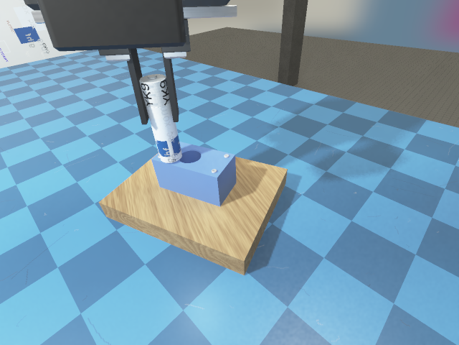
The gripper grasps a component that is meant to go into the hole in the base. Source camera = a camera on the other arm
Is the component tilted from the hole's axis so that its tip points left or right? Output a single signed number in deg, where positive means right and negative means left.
0
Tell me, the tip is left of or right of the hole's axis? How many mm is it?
Left, 15 mm
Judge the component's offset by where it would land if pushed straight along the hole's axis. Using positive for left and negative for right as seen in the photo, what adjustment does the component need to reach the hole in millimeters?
-15 mm
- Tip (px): (171, 156)
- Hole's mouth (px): (189, 155)
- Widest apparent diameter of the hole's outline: 22 px
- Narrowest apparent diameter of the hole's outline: 12 px
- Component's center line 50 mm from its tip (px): (157, 99)
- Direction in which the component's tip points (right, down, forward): [0.05, 0.78, 0.63]
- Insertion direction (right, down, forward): [0.05, 0.78, 0.63]
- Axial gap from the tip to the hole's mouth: 2 mm
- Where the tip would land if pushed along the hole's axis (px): (171, 158)
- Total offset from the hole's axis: 15 mm
